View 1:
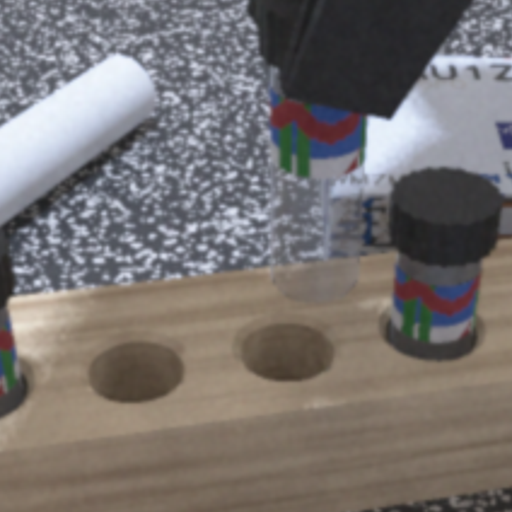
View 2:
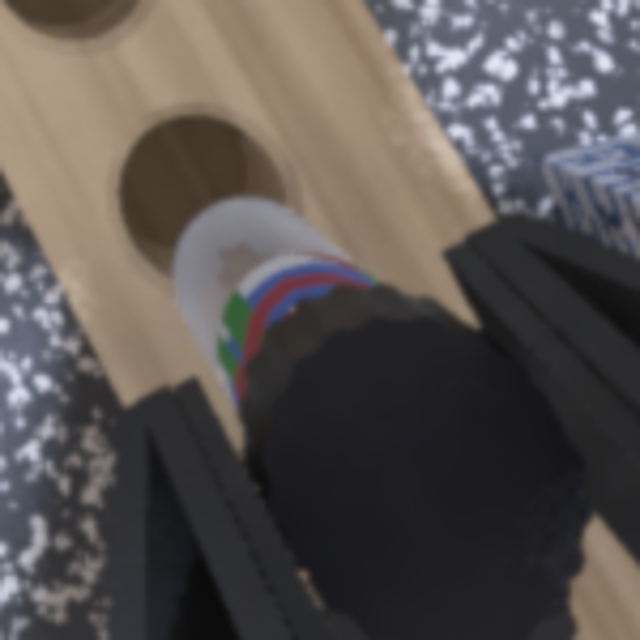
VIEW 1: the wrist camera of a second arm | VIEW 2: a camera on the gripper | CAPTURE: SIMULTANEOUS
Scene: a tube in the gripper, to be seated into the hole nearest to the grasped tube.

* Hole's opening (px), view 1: (287, 346)
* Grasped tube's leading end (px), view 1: (314, 279)
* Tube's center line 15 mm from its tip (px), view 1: (316, 185)
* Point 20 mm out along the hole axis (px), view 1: (288, 229)
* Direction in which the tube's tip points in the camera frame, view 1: [-0.01, 0.78, 0.63]
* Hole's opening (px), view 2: (204, 203)
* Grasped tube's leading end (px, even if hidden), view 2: (254, 282)
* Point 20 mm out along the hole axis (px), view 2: (254, 259)
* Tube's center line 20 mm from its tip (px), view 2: (320, 361)
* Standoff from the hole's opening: 11 mm
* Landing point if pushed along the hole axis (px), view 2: (225, 248)
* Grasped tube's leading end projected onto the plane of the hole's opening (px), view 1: (312, 344)
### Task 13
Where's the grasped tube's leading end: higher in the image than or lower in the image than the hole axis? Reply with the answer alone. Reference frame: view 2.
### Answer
Lower
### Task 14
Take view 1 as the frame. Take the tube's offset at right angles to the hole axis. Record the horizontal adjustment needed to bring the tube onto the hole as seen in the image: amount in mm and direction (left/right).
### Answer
4 mm left
